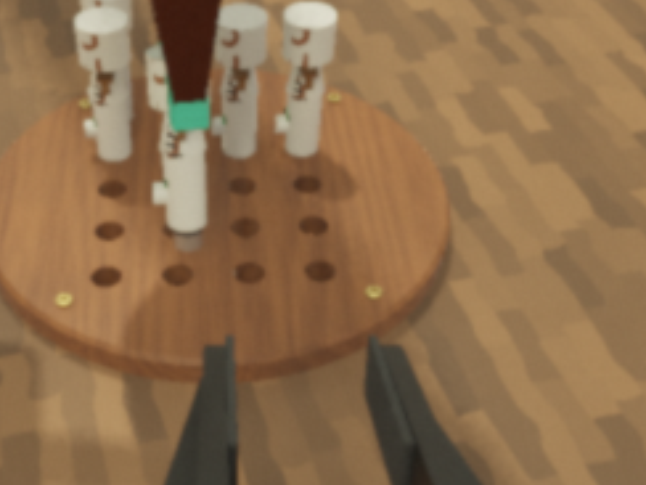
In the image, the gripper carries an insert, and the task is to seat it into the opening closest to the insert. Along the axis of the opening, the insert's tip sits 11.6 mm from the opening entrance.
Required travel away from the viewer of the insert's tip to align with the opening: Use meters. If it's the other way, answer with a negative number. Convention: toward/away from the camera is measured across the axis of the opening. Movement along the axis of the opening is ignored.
0.0011

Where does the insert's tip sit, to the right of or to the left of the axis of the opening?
right

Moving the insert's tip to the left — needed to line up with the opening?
yes

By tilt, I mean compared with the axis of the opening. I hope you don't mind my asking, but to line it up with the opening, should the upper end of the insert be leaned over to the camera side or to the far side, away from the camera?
Camera side

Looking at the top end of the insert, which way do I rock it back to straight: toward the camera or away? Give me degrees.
Toward the camera, 14°

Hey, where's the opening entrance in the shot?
(177, 274)

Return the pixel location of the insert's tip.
(188, 245)

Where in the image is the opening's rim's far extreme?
(177, 264)

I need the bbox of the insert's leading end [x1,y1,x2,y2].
[174, 238, 203, 251]

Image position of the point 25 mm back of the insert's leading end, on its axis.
(183, 156)

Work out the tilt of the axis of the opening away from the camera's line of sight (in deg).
48°

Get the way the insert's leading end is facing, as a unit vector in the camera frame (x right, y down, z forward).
[0.04, 0.82, 0.57]

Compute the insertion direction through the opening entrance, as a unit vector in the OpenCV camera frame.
[0.01, 0.66, 0.75]

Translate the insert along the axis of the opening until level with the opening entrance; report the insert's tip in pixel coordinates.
(190, 277)

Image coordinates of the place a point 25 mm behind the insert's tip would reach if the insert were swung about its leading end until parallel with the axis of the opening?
(185, 168)
